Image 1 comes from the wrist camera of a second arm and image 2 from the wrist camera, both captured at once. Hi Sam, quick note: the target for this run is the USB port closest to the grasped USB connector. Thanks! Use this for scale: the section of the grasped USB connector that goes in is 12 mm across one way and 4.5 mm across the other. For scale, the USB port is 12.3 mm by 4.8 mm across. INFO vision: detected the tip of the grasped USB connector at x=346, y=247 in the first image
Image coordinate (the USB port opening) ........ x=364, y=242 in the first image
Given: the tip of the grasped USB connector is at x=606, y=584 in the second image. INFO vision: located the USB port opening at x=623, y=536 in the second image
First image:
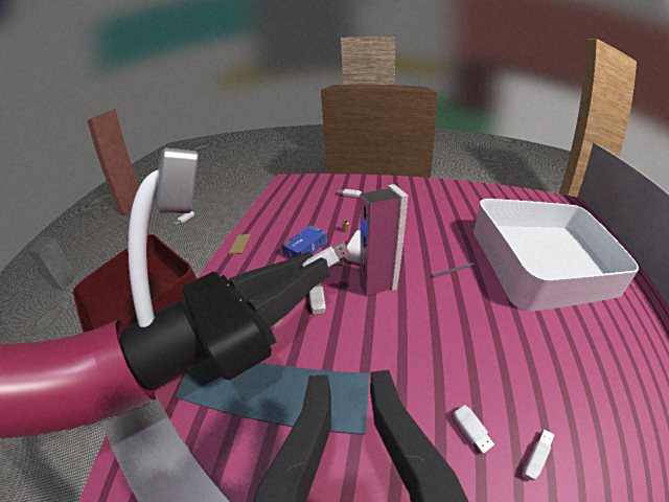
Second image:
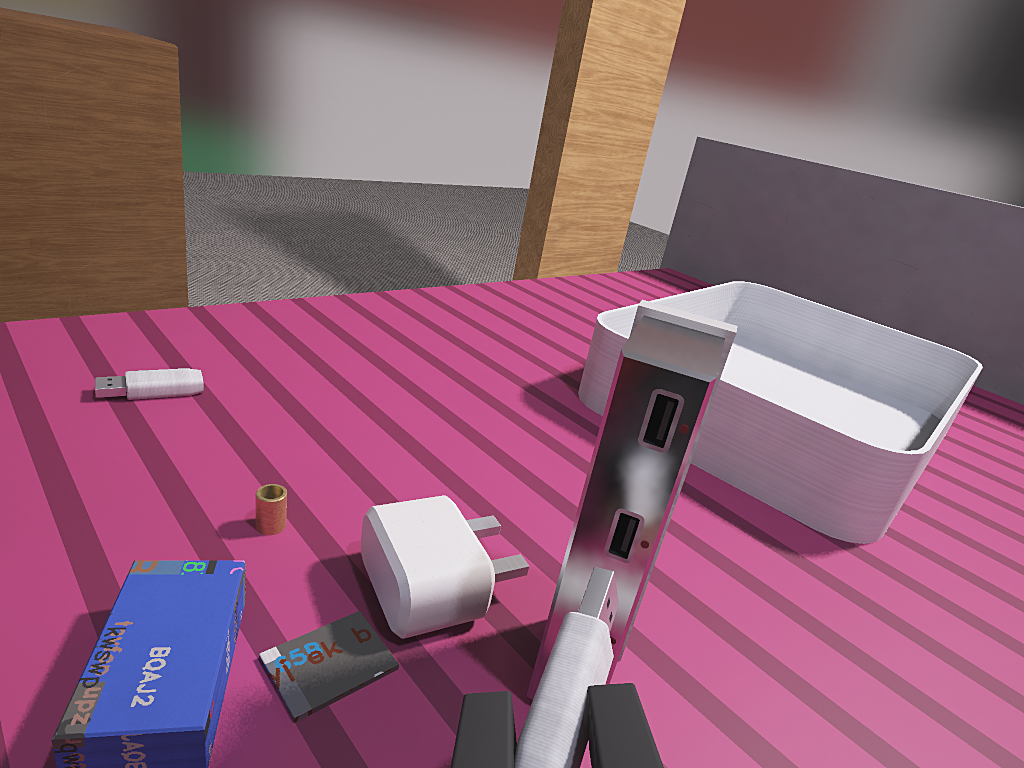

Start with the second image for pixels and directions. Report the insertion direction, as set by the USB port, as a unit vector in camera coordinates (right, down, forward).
[0.35, -0.34, 0.87]
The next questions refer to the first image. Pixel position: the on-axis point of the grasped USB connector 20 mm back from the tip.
x=327, y=257
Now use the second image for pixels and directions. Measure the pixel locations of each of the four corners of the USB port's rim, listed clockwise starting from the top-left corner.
x=620, y=512, x=640, y=519, x=627, y=559, x=608, y=552
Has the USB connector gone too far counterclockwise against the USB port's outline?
Yes
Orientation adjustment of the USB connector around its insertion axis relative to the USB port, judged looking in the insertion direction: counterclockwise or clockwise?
clockwise
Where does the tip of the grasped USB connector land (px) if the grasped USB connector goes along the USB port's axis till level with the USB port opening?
x=623, y=538
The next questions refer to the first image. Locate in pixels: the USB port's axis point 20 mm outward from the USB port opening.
x=344, y=247
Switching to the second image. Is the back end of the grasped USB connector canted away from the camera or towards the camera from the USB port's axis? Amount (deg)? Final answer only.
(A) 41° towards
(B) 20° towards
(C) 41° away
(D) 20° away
D
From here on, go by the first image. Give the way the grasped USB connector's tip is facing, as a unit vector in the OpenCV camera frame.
[0.87, -0.49, 0.00]
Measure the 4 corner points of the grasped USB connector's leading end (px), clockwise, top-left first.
x=343, y=241, x=344, y=242, x=350, y=253, x=348, y=251
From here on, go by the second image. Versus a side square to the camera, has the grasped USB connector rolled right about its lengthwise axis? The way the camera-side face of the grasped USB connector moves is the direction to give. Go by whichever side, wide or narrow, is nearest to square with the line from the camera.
no
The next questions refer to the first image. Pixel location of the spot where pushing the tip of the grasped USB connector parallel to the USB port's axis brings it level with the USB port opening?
x=364, y=242
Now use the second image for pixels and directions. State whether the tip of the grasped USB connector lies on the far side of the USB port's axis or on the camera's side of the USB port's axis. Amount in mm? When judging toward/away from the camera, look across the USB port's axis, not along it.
far side, 1 mm
